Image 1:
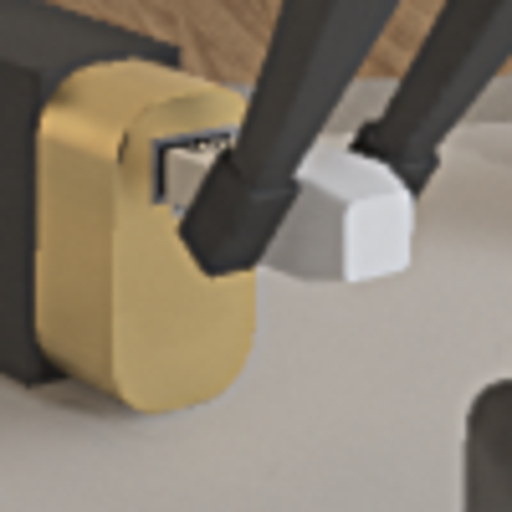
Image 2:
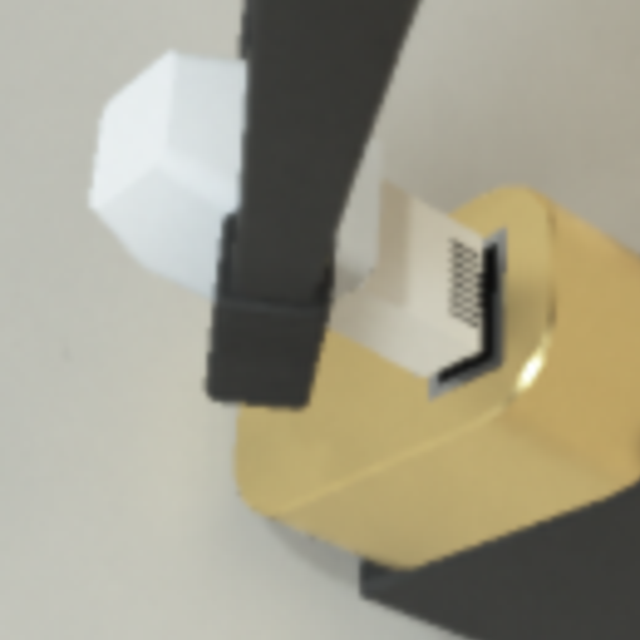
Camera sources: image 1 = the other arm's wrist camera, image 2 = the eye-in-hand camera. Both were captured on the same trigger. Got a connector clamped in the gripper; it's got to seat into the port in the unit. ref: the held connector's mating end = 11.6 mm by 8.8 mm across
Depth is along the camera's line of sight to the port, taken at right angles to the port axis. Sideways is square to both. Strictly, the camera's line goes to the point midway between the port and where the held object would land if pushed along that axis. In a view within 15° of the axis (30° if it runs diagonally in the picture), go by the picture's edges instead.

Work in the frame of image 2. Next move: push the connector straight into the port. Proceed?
Yes. It's lined up and straight, so guide it straight in.
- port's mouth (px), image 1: (194, 164)
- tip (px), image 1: (200, 168)
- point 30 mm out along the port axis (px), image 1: (342, 222)
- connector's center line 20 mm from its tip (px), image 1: (298, 205)
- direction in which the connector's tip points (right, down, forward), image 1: [-0.59, -0.14, 0.79]
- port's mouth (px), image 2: (467, 314)
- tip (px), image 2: (455, 308)
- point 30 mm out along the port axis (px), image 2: (201, 168)
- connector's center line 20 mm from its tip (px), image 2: (283, 213)
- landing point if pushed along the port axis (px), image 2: (467, 314)
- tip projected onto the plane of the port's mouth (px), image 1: (194, 165)
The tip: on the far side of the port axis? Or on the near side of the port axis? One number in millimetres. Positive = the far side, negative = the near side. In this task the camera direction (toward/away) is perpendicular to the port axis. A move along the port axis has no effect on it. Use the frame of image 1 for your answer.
0.0
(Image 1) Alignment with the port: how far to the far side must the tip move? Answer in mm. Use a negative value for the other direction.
0.0
